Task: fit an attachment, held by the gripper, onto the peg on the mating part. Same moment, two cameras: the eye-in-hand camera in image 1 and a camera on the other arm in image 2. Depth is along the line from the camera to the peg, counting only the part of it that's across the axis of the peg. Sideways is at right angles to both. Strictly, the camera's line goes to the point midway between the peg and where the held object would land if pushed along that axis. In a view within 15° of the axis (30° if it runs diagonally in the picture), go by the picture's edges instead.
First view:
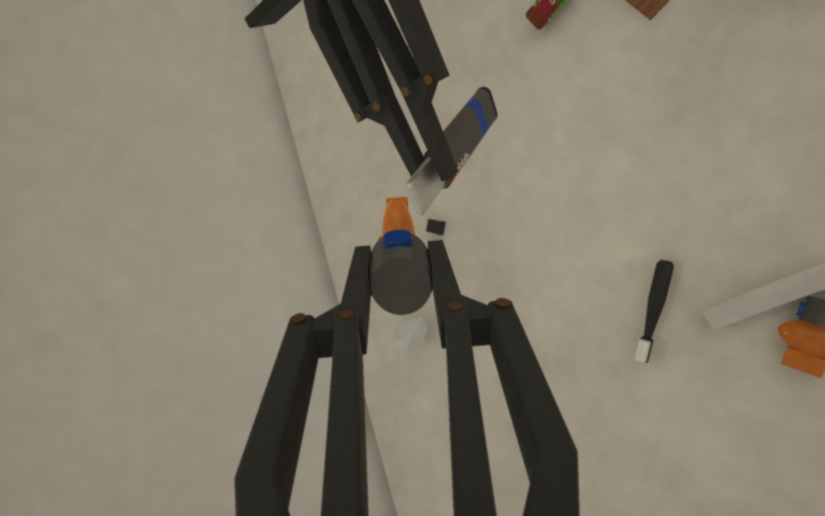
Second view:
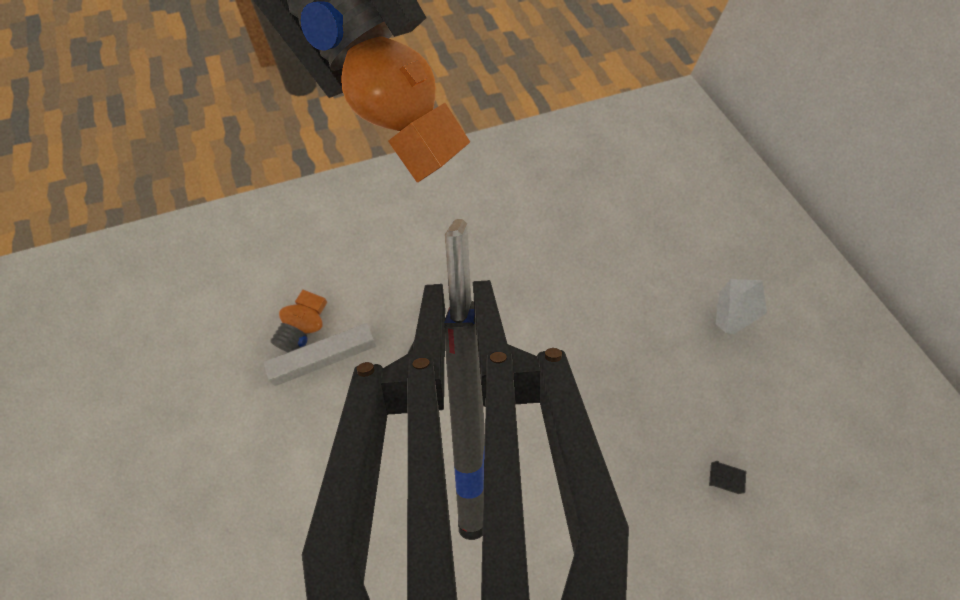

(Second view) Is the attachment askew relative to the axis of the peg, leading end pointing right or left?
Right
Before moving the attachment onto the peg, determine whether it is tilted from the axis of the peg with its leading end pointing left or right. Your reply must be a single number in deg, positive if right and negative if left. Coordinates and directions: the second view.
31
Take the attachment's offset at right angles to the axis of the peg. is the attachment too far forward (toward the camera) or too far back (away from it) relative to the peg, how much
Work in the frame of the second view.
too far forward, 1 mm
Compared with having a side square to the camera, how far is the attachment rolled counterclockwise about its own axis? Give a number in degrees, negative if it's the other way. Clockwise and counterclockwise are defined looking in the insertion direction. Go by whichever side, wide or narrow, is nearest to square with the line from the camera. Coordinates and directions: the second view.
-30
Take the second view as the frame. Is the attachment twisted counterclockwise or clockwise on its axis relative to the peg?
Clockwise
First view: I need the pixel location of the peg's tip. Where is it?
[413, 201]
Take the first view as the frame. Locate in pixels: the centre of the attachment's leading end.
[398, 221]
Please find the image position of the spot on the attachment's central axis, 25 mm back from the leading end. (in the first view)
[399, 244]
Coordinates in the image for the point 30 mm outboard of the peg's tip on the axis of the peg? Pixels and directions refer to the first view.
[388, 234]
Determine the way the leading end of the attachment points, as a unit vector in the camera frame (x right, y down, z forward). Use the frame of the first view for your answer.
[-0.04, -0.49, 0.87]
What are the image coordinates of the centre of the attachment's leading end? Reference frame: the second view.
[445, 161]
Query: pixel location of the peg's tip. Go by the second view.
[456, 224]
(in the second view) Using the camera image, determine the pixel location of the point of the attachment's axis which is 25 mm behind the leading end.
[398, 92]
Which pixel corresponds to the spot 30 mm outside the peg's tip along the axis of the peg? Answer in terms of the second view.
[450, 132]
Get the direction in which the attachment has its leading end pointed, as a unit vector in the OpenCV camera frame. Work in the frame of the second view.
[0.55, 0.77, 0.31]
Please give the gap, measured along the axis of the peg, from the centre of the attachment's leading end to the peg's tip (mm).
21
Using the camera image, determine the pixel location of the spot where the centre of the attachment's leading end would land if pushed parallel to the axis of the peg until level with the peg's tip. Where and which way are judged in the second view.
[449, 225]
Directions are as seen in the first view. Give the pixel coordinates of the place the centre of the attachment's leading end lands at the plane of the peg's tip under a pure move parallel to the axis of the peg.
[415, 198]
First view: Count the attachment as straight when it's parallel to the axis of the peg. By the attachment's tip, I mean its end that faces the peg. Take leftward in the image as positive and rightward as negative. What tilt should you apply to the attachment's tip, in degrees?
-15°
